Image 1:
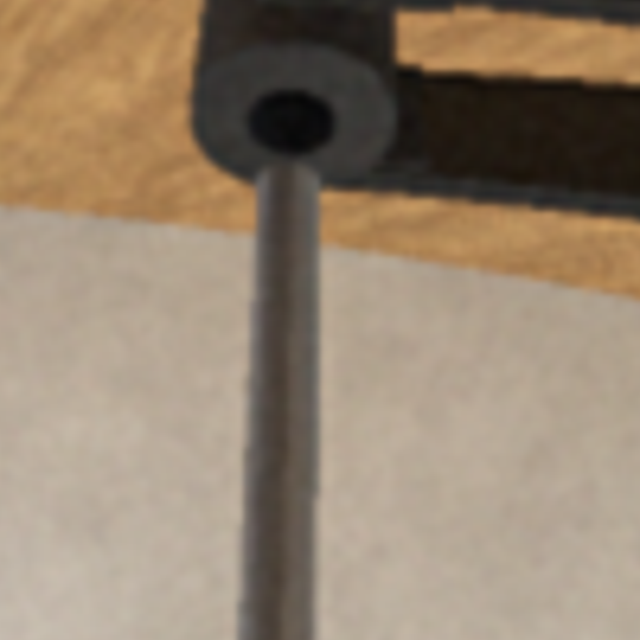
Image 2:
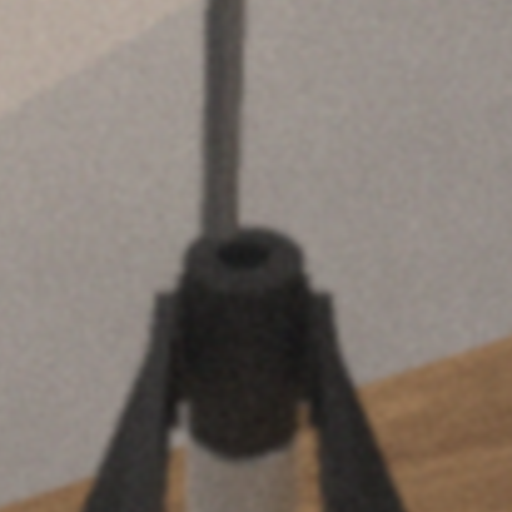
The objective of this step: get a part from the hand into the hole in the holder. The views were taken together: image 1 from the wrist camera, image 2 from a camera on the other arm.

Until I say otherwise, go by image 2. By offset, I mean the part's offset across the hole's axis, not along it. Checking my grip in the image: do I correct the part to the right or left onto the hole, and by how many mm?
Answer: Right, 4 mm

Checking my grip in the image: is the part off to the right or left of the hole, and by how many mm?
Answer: Left, 4 mm

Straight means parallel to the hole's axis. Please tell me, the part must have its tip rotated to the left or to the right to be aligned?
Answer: To the right.
